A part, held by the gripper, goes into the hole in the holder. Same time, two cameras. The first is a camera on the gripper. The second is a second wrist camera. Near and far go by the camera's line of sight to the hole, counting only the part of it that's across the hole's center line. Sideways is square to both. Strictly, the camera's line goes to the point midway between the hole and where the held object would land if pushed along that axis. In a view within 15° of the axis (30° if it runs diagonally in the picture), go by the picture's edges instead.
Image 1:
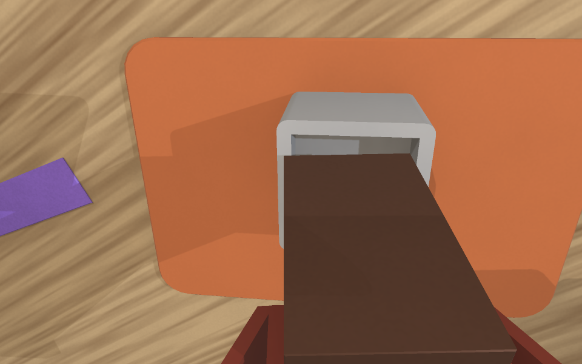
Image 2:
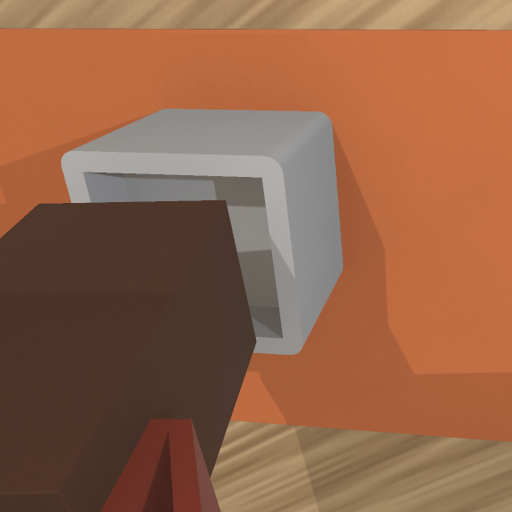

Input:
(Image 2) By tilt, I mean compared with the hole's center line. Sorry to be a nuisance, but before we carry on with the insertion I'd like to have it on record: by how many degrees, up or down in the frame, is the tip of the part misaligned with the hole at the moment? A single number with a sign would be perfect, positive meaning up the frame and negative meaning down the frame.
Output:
+10.0°
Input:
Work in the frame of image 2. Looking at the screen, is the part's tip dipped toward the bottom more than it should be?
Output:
No
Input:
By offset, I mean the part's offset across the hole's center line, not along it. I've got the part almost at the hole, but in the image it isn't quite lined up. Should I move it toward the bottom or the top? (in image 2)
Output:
bottom
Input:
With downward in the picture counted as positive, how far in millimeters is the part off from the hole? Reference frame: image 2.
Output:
-1 mm
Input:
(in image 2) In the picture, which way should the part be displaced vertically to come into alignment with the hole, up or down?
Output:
Down
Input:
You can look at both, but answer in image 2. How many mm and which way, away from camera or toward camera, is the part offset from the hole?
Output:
1 mm away from the camera.
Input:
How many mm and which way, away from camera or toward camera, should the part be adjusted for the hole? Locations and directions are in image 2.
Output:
1 mm toward the camera.
